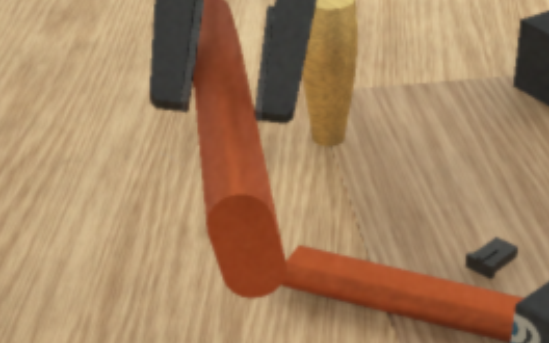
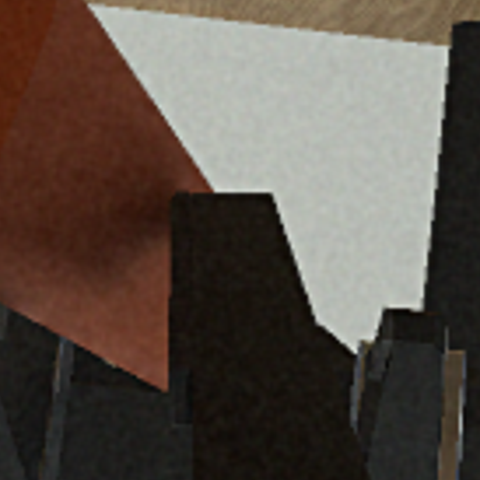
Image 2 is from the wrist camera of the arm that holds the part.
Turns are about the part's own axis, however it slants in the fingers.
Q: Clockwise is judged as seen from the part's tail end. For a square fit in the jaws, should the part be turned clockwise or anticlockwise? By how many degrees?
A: 21 degrees anticlockwise
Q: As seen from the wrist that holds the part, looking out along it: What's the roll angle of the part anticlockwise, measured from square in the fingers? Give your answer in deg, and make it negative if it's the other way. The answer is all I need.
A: -21
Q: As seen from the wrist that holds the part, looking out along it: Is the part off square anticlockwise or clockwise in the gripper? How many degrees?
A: 21 degrees clockwise
